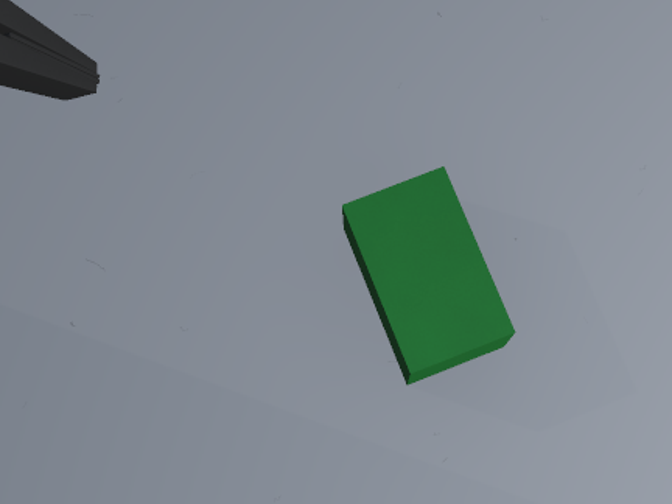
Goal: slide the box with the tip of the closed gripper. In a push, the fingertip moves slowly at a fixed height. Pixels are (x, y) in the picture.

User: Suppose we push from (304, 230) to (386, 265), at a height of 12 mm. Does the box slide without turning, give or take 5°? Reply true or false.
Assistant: false
